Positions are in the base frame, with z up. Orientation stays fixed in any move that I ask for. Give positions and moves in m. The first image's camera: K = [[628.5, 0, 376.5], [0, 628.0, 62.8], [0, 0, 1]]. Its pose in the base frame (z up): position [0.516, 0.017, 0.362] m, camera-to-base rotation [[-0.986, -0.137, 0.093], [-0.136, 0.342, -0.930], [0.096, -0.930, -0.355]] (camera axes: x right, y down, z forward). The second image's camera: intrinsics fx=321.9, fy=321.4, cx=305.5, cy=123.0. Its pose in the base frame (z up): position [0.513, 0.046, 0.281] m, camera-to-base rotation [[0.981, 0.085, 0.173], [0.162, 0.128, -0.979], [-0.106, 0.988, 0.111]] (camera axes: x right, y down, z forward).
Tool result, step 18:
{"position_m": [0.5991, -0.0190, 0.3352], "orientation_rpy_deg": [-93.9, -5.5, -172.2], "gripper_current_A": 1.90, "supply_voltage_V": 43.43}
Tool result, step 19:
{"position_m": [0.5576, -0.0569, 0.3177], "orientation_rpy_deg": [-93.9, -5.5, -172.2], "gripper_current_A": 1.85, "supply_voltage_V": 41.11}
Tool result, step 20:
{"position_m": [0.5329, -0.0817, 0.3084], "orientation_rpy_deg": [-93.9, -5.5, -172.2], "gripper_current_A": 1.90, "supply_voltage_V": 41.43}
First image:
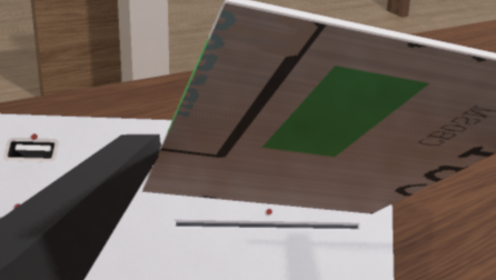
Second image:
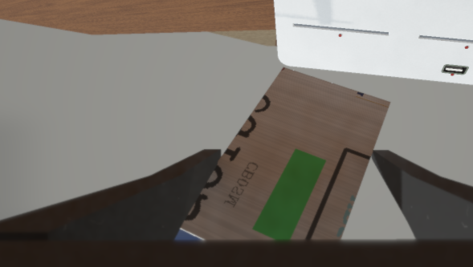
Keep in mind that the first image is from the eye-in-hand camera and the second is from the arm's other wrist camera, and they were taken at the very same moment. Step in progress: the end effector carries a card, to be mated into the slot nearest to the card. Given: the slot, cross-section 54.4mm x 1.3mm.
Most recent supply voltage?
41.43 V
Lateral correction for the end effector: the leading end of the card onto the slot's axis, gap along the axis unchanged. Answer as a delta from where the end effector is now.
[0.0007, -0.0029, 0.0028]
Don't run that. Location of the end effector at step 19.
[0.5576, -0.0569, 0.3177]
